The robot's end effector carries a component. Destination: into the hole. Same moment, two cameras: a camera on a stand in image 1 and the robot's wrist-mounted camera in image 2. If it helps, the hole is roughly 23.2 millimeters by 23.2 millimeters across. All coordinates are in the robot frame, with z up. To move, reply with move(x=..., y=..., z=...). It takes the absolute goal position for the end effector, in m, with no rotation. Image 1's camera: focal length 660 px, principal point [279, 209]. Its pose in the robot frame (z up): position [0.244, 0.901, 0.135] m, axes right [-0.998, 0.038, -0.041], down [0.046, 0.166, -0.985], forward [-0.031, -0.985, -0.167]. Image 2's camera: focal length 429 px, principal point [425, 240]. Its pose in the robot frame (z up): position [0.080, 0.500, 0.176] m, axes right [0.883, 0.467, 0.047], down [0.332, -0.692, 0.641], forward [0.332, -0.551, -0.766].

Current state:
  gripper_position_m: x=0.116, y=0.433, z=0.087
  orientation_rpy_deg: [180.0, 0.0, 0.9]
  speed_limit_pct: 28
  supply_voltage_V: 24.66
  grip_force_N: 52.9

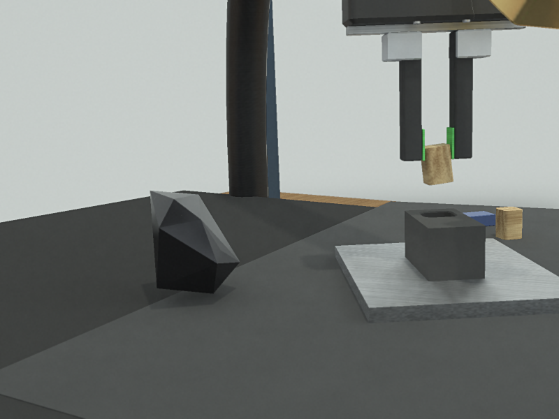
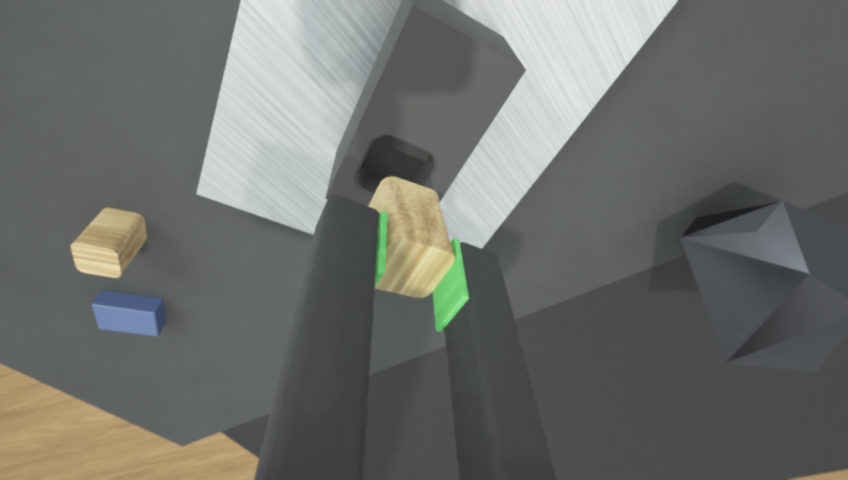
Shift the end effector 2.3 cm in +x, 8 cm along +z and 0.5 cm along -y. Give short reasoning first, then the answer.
Now at x=0.116, y=0.433, z=0.087
Move by x=0.023, y=-0.005, z=0.080
x: 0.116 + 0.023 = 0.139
y: 0.433 - 0.005 = 0.428
z: 0.087 + 0.080 = 0.167
=> move(x=0.139, y=0.428, z=0.167)
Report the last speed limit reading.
28%
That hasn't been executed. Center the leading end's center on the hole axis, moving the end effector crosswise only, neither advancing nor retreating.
move(x=0.115, y=0.430, z=0.087)
